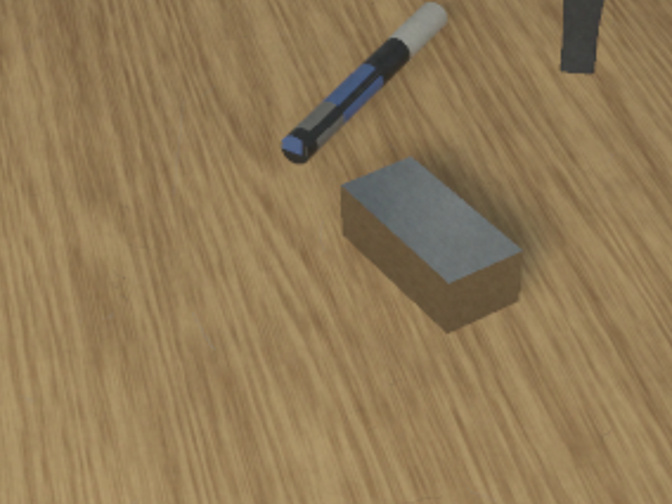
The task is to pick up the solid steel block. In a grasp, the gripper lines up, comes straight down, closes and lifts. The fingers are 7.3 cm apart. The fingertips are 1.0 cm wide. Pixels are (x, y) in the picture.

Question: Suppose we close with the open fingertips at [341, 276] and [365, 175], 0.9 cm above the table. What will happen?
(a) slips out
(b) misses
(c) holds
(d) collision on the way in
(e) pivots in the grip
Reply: a
